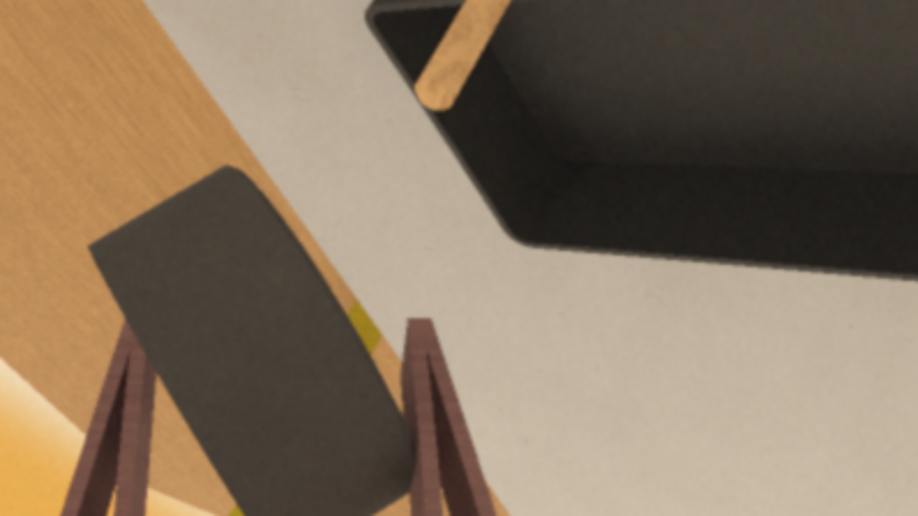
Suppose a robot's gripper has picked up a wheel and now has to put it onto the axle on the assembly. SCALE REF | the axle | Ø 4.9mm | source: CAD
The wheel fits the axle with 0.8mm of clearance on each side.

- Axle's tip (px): (430, 100)
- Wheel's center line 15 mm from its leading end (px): (216, 389)
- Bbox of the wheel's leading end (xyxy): [228, 162, 426, 483]
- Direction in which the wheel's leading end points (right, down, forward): [0.86, -0.51, 0.10]
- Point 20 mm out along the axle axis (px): (355, 227)
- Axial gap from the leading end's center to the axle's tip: 28 mm
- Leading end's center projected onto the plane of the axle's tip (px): (427, 147)
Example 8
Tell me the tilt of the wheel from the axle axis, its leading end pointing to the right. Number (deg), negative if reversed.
28
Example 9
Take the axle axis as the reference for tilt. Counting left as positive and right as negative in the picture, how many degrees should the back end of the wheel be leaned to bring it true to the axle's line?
-28°
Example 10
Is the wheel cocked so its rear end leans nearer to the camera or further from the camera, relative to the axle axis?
Further
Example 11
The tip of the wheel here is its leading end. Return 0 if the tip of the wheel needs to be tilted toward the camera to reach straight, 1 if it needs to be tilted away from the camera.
1
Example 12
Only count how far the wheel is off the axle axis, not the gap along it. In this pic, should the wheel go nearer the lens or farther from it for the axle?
Nearer
